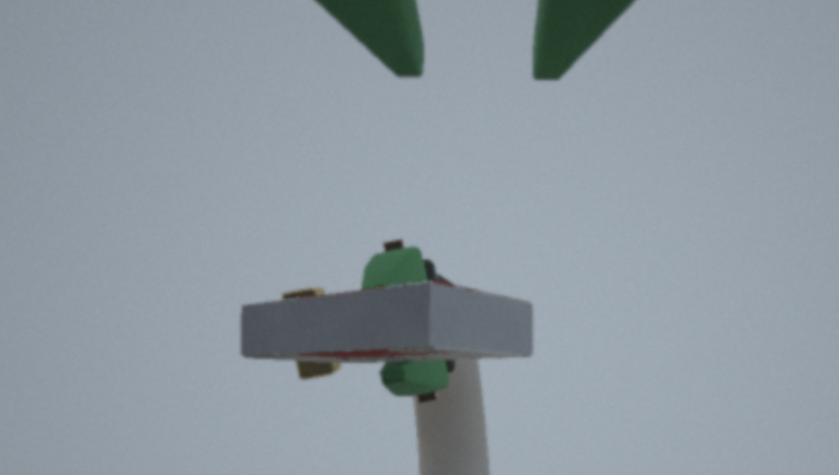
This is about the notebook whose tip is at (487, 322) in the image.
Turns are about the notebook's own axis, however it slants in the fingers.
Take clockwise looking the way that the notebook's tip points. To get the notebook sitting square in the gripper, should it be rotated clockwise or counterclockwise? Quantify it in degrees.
clockwise, 14°
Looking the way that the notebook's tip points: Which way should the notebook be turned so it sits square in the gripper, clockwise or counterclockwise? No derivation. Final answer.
clockwise
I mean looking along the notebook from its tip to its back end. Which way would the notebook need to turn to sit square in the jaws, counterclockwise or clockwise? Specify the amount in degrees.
counterclockwise, 14°
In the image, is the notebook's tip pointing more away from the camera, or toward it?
toward
